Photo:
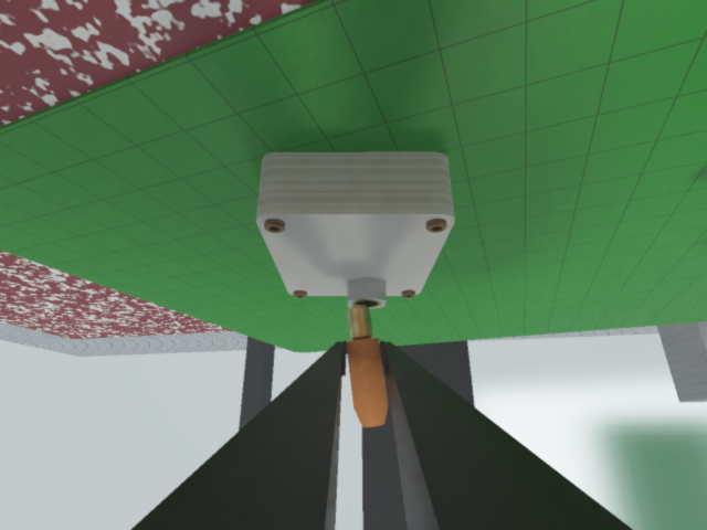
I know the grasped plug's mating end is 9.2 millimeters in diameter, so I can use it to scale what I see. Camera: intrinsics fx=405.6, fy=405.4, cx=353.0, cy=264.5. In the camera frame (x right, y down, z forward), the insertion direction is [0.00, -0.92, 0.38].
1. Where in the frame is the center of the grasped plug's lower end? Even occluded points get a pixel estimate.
(357, 306)
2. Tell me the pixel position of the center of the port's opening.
(366, 303)
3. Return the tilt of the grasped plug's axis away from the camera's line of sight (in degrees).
82 degrees
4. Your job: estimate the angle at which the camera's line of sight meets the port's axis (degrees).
73 degrees
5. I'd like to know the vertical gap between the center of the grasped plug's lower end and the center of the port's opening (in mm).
2.0 mm
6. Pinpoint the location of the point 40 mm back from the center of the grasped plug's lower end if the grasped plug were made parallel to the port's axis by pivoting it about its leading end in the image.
(358, 409)
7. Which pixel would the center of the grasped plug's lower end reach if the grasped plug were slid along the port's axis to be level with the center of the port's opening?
(357, 301)
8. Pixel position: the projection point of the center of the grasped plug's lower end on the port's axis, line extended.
(366, 308)
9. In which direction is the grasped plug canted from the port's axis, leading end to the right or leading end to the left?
Left
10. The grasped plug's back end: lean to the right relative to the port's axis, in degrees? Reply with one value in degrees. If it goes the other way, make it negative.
7
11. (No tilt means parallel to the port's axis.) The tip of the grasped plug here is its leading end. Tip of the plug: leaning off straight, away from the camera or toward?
Toward
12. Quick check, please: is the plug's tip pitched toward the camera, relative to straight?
Yes
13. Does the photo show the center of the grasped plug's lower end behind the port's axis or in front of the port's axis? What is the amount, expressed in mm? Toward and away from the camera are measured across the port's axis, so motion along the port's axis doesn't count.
In front, 3.7 mm
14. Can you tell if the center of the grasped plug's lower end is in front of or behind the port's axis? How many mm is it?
In front, 3.7 mm
